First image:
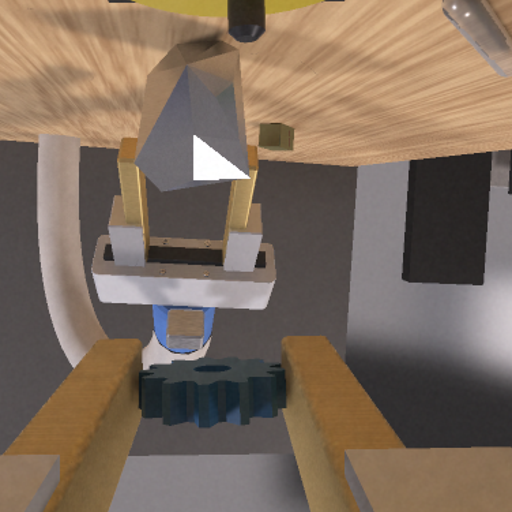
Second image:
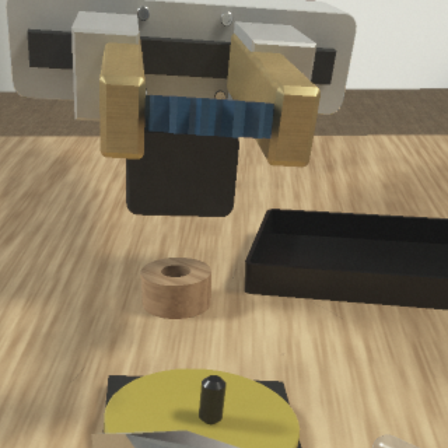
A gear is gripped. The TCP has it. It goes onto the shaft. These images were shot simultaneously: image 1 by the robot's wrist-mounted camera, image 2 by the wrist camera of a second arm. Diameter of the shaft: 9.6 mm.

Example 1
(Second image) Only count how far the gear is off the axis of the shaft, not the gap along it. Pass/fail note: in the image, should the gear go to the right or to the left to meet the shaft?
To the right

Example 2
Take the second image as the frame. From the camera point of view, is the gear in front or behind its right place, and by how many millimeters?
In front, 3.2 mm

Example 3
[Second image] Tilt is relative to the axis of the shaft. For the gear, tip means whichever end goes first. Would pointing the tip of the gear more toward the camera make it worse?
Yes
